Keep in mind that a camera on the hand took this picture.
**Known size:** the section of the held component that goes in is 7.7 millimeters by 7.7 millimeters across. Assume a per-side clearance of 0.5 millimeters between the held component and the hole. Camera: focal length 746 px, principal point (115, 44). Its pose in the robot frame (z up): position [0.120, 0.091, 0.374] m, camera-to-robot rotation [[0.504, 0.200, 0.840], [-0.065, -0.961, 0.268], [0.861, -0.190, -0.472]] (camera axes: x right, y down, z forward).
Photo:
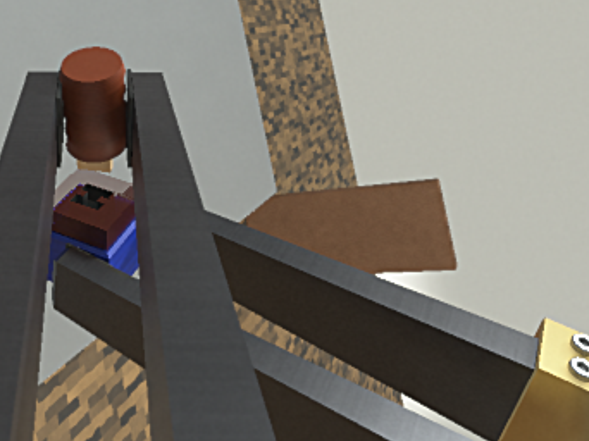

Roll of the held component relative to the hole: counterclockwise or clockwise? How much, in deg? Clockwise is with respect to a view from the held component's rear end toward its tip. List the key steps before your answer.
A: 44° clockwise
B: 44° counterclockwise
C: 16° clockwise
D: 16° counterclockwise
Across its tip, its midline runs from (82, 158) to (114, 162)
Matched to the hole, that would run from (83, 155) to (113, 165)
So it's rolled about 16° counterclockwise
Final answer: D
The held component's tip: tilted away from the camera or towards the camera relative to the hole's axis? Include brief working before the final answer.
If it were straight, the held component would be seen about 56° from end-on
It's seen about 51° from end-on
Its rear end leans 56 - 51 = 5° towards the camera, so its tip points away from the camera
Final answer: away
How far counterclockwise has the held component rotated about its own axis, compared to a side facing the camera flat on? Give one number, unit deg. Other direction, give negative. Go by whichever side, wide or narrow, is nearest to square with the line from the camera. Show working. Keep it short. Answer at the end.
Across its tip, its midline runs from (82, 158) to (114, 162)
Square to the camera, that would run from (81, 161) to (115, 159)
So it's rolled about 17° clockwise
Final answer: -17
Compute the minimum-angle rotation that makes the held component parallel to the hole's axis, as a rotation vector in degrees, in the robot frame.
[-1, 2, -5]
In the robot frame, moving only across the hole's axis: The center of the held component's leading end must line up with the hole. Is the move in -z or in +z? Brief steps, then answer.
Move right ≈ -1.7 mm, along [0.53, -0.04, 0.85]
Move away from the camera ≈ 22.2 mm, along [0.66, 0.66, -0.38]
z: -1.7 × 0.85 + 22.2 × -0.38 = -9.9 mm
Final answer: -z
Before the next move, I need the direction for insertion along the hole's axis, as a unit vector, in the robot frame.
[0.54, -0.75, -0.37]
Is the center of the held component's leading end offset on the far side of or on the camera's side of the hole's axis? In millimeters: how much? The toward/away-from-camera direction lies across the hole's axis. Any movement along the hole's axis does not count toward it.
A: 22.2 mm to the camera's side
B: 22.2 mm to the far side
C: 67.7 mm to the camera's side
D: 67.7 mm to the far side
A
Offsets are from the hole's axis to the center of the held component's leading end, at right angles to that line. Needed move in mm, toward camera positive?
-22.2 mm
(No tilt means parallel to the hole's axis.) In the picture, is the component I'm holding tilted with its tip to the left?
No
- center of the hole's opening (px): (92, 196)
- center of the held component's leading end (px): (98, 160)
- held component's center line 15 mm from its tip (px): (94, 106)
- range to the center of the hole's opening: 20.4 cm
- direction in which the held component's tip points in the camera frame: [0.04, 0.86, 0.51]
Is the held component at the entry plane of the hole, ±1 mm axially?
no
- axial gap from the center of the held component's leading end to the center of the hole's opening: 26.5 mm
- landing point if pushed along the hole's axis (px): (99, 252)
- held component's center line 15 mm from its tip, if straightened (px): (97, 102)
